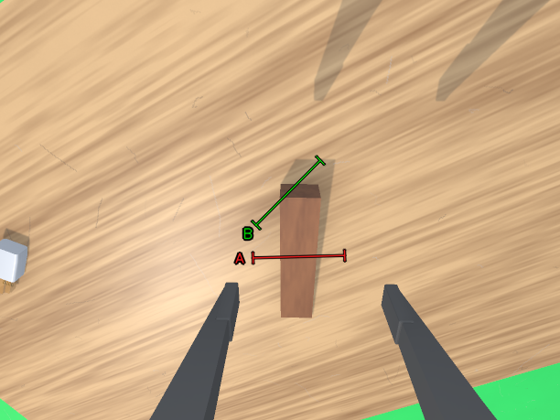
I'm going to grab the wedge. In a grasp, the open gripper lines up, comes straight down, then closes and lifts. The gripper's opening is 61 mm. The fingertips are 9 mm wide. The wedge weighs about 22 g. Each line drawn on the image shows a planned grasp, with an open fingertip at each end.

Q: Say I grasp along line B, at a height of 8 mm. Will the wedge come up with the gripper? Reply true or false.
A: false
